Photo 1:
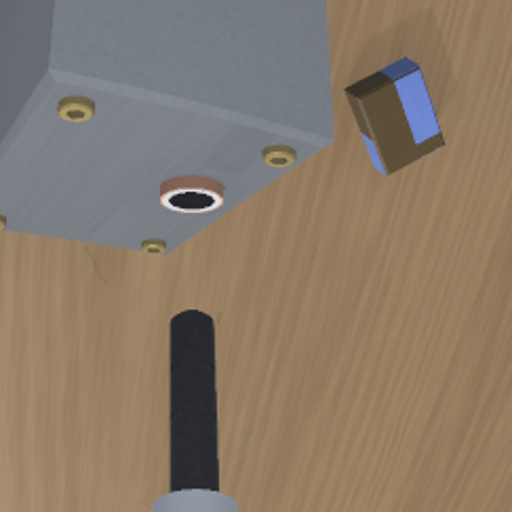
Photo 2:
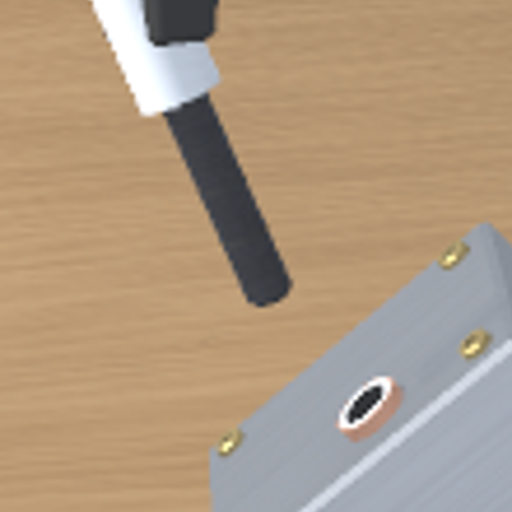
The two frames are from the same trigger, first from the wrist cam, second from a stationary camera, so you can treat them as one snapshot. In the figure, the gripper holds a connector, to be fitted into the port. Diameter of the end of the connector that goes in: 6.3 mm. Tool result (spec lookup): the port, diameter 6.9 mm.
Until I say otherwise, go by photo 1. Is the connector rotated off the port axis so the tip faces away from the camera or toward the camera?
Away
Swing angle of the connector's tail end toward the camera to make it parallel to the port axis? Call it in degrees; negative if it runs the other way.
-22
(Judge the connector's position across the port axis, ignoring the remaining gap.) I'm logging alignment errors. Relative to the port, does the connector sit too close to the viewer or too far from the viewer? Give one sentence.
It sits too close to the viewer.
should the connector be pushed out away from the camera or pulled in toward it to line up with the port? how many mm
pushed out away from the camera, 1.6 mm
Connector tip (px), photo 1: (191, 319)
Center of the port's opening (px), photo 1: (191, 200)
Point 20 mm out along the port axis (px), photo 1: (190, 326)
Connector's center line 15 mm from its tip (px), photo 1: (193, 407)
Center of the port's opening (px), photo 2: (365, 403)
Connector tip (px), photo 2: (273, 299)
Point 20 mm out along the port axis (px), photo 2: (260, 304)
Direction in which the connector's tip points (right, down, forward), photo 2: [0.43, 0.89, 0.18]
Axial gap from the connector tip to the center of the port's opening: 19.3 mm
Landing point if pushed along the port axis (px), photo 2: (373, 394)
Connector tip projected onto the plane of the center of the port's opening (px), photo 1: (193, 196)
